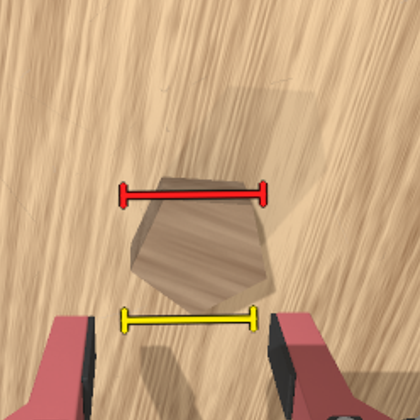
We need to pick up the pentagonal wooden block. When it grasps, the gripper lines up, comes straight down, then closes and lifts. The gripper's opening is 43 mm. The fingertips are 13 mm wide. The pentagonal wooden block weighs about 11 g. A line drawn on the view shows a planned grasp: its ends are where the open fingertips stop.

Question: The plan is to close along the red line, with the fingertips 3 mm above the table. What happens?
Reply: It's held firmly, and lifts cleanly.
